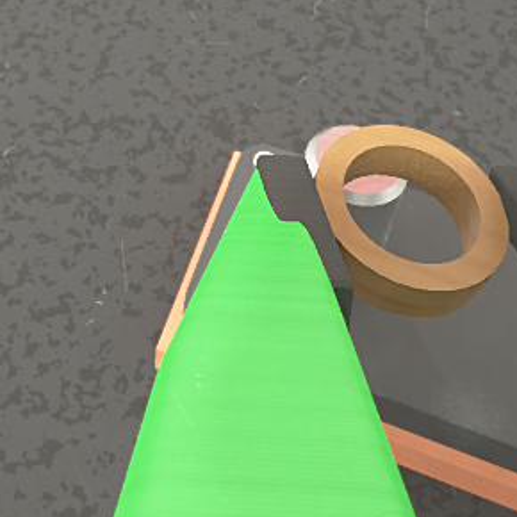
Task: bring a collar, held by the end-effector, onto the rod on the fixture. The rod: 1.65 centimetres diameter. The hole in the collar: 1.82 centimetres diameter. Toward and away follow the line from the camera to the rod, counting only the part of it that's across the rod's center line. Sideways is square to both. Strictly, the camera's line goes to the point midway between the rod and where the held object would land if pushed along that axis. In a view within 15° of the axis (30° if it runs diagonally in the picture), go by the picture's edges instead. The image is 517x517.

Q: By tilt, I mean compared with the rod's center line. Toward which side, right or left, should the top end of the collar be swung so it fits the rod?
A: left

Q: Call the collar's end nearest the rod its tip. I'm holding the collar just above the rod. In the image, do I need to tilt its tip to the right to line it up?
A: Yes

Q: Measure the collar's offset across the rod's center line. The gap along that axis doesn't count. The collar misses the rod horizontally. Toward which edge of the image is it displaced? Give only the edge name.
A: right

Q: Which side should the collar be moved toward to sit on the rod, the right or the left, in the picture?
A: left

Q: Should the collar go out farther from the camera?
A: Yes

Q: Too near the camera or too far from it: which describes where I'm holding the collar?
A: Too near the camera.
